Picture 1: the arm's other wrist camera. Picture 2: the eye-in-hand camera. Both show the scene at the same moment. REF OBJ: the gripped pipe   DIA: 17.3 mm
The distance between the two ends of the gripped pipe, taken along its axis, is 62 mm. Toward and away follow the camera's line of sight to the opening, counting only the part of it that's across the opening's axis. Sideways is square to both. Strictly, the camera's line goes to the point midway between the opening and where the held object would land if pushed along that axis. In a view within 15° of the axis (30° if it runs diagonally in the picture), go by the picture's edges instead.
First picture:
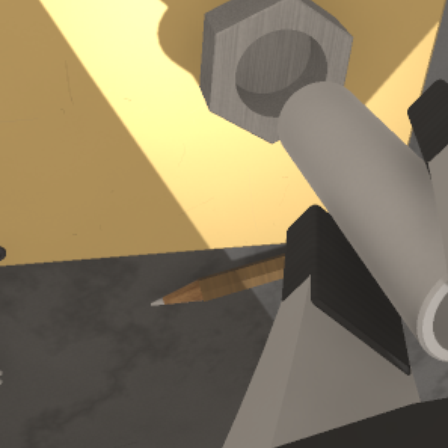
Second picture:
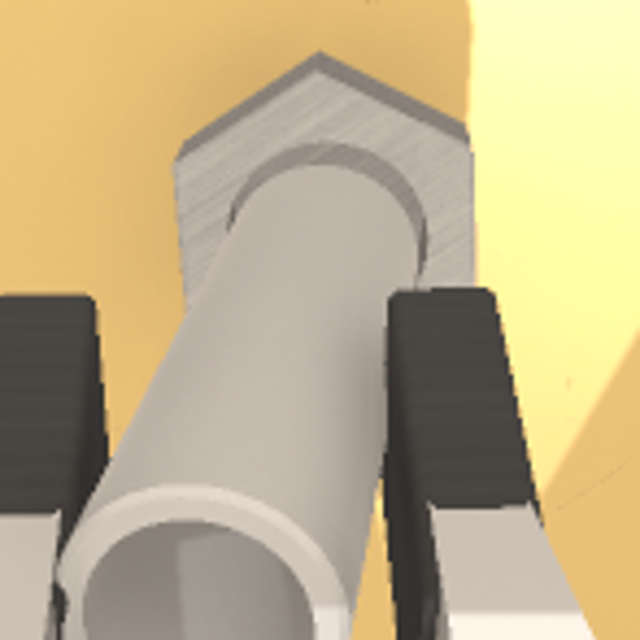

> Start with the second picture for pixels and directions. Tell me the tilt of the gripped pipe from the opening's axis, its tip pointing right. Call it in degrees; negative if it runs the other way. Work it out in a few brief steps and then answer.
Tip at [322, 256]
50 mm back along its center line: [231, 524]
If it were straight, that would be at [303, 480]
The difference has a component of 68.1 px left
At about 15.95 px/mm, that's 68.1 / 15.95 = 4.3 mm
Its tail end leans asin(4.3 / 50) = 5° that way, so its tip points right
Answer: 5

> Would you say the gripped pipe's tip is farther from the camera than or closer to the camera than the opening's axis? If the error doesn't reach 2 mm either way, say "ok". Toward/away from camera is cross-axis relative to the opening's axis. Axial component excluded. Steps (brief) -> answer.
The second picture: tip at [322, 256], opening at [326, 241]
The first picture: tip at [319, 122], opening at [282, 75]
Let g be the gap along the axis, d the offset away from the second picture's camera, and s the offset to the right in the second picture
s ≈ -0.2 mm
In the second picture it looks 1.4 mm out along the axis: 0.27 g + 0.96 d = 1.4
In the first picture it looks 11.9 mm out along the axis: 0.51 g - 0.83 d + 0.22 s = 11.9
Solving: g = 17.7 mm, d = -3.5 mm
Answer: closer

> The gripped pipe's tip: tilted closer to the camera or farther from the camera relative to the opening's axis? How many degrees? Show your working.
If it were straight, the gripped pipe would be seen about 16° from end-on
It's seen about 21° from end-on
Its tail end leans 21 - 16 = 5° farther from the camera, so its tip points closer to the camera
Answer: closer, 5 deg
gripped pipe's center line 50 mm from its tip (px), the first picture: [437, 260]
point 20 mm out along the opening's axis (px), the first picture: [310, 119]
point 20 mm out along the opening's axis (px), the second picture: [321, 301]
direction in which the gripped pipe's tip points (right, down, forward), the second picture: [0.16, -0.39, 0.91]
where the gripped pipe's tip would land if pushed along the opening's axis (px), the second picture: [327, 207]
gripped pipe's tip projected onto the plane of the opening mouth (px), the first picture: [293, 83]
